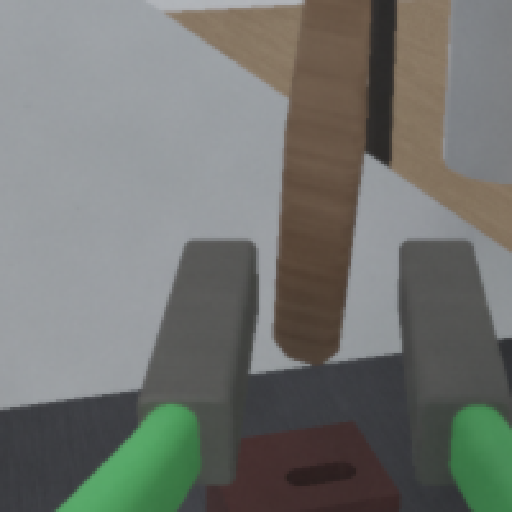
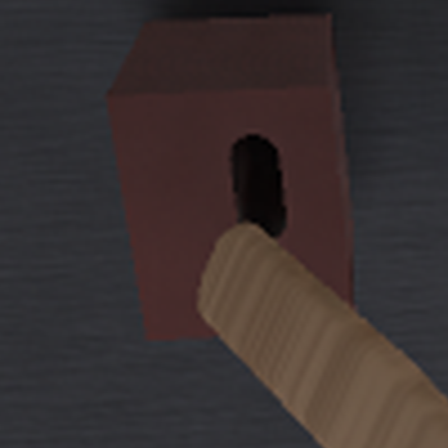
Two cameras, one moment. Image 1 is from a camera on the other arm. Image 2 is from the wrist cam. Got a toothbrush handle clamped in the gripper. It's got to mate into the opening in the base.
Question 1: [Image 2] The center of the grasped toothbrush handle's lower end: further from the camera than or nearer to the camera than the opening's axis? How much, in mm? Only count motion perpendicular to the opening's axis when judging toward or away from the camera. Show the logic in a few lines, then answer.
Image 2: leading end at (221, 263), opening at (258, 189)
Image 1: leading end at (304, 356), opening at (320, 474)
Let g be the gap along the axis, d the offset away from image 2's camera, and s the offset to the right in image 2
s ≈ -2.8 mm
In image 2 it looks 9.1 mm out along the axis: 0.26 g + 0.97 d + 0.02 s = 9.1
In image 1 it looks 21.1 mm out along the axis: 0.83 g - 0.01 d - 0.56 s = 21.1
Solving: g = 23.6 mm, d = 3.1 mm
=> 3.1 mm further

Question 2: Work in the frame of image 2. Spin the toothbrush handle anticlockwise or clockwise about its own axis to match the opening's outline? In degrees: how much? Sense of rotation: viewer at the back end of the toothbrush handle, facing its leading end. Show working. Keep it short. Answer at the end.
Across its leading end, its midline runs from (208, 292) to (234, 234)
Matched to the opening, that would run from (225, 294) to (217, 232)
So it's rolled about 31° clockwise
=> 31° anticlockwise

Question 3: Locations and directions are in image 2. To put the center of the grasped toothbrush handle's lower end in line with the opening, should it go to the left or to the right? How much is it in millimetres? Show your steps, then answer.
Leading end at (221, 263), opening at (258, 189)
Gap along the axis ≈ 23.5 mm
Pushed straight in, it lands at (232, 208)
Its miss has a component of 22.8 px to the left
Scale that way ≈ 8.24 px/mm
Offset = 22.8 / 8.24 = 2.8 mm
=> 2.8 mm right

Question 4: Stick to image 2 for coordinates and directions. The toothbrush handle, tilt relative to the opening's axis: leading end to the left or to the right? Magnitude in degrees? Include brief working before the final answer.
Leading end at (221, 263)
50 mm back along its center line: (386, 423)
If it were straight, that would be at (189, 429)
The difference has a component of 193.9 px to the right
At about 11.16 px/mm, that's 193.9 / 11.16 = 17.4 mm
Its back end leans asin(17.4 / 50) = 20° that way, so its leading end points to the left
=> 20° left
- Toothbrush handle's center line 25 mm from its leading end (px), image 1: (314, 255)
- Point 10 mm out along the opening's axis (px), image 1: (321, 428)
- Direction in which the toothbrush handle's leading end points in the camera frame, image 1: [-0.07, 0.70, 0.71]
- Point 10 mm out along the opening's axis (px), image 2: (255, 210)
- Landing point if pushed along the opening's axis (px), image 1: (304, 465)

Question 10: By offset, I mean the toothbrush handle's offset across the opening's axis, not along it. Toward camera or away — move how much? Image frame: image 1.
2.8 mm toward the camera.

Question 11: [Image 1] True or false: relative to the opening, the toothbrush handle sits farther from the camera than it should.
True
